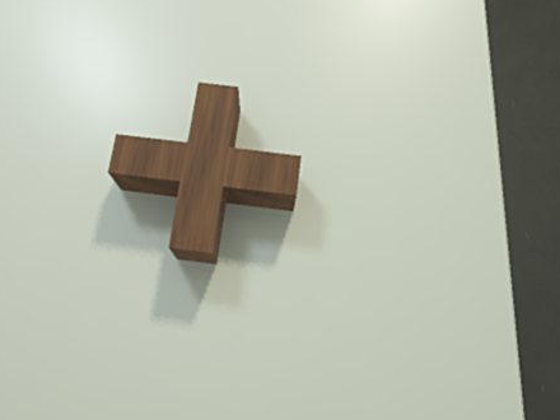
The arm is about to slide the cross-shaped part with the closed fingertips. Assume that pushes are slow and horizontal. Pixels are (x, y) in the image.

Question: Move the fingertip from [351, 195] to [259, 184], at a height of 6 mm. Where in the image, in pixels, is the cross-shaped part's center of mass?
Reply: [207, 173]

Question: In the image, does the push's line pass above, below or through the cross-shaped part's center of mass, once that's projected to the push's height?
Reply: Through it

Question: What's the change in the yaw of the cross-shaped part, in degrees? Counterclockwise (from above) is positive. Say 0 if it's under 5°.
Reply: 0
